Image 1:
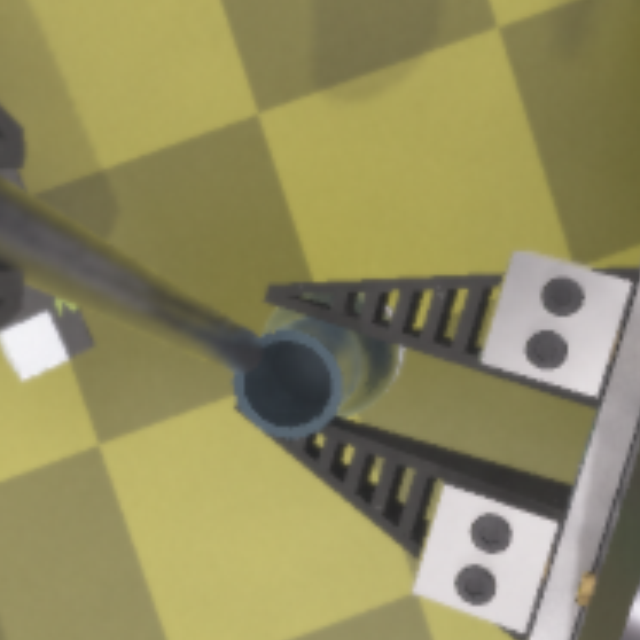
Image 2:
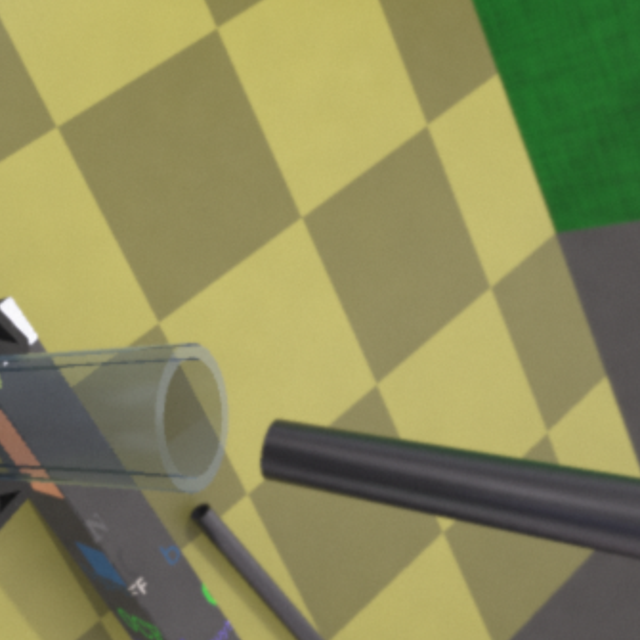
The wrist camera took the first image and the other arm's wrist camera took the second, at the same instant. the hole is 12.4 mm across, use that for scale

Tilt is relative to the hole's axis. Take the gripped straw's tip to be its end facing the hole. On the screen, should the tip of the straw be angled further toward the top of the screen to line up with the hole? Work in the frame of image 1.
Yes

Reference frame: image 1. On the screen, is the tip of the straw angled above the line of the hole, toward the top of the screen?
No

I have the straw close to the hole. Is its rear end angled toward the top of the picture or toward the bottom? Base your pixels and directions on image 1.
Top

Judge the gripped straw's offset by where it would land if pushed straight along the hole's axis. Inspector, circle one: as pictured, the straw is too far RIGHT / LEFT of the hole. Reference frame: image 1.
Left

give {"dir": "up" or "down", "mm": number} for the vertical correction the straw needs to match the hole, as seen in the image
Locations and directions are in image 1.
{"dir": "down", "mm": 5}

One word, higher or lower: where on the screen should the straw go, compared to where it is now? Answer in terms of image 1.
lower
